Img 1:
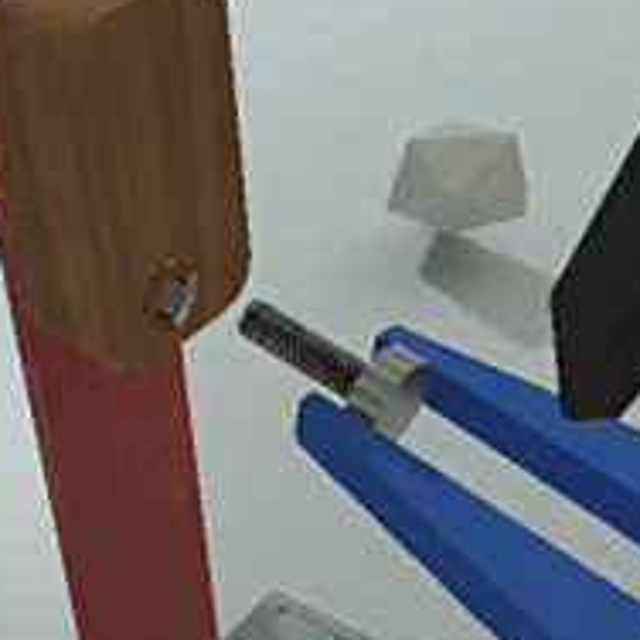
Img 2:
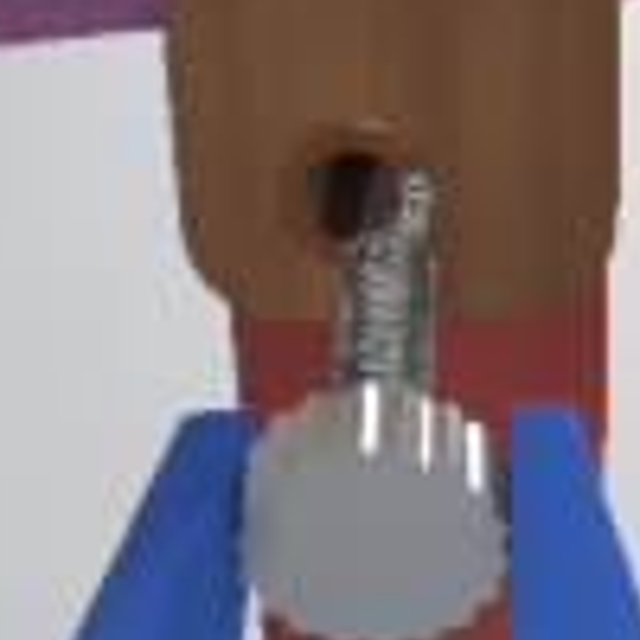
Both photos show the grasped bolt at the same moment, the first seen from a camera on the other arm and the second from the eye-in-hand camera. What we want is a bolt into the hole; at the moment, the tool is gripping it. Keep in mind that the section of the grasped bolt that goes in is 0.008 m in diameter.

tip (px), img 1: (249, 316)
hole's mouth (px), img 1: (172, 298)
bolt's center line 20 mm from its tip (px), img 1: (335, 369)
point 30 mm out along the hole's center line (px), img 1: (297, 353)
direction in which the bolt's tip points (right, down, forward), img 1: [-0.75, -0.48, 0.45]
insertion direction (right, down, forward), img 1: [-0.73, -0.34, 0.59]
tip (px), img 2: (386, 266)
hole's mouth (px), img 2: (353, 198)
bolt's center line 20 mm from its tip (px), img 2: (378, 419)
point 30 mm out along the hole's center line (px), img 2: (324, 341)
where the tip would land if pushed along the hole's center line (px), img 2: (396, 199)
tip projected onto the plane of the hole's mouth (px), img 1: (186, 289)
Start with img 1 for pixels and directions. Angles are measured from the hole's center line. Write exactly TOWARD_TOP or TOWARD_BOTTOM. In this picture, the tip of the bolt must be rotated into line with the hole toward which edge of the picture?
TOWARD_BOTTOM
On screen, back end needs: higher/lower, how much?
Higher, 7°
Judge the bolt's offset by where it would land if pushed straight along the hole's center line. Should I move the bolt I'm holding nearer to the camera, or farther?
I should move it nearer.
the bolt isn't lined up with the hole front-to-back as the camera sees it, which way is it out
back, away from the camera
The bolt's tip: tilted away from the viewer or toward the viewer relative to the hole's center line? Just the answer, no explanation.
toward
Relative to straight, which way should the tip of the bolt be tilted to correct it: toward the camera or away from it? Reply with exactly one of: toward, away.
away
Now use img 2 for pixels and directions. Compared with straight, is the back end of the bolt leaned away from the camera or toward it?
Away from the camera
